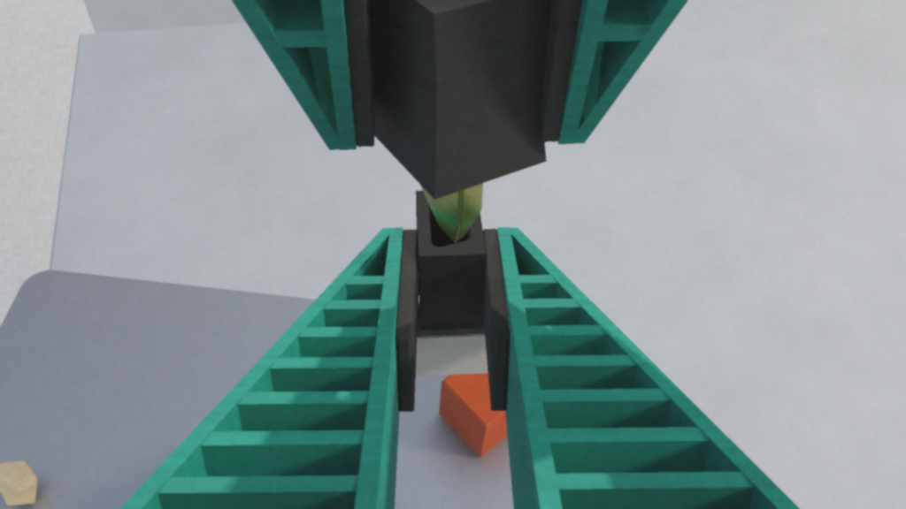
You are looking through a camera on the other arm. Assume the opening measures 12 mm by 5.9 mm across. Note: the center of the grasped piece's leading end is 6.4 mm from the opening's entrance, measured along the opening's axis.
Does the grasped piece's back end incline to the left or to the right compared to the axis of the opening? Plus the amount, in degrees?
0 deg
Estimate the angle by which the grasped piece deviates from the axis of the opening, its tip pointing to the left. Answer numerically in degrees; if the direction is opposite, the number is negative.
0
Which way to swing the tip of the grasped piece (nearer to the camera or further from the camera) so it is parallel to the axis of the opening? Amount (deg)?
0 deg
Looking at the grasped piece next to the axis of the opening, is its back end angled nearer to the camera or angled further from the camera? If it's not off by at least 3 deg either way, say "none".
none
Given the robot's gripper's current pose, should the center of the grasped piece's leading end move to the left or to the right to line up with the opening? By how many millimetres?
left, 0.4 mm
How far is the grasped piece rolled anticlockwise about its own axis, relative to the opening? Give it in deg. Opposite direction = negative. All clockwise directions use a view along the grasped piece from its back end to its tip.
27
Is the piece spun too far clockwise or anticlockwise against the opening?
anticlockwise
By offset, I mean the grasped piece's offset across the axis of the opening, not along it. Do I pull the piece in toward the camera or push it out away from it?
Push it out away from the camera, 10.5 mm.
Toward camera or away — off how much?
10.5 mm toward the camera.
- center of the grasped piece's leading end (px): (452, 231)
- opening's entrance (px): (449, 220)
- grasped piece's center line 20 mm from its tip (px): (454, 101)
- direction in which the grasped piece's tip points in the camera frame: [-0.01, 0.76, 0.65]
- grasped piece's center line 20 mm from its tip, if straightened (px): (454, 101)
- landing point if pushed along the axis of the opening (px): (451, 267)
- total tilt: 0 deg
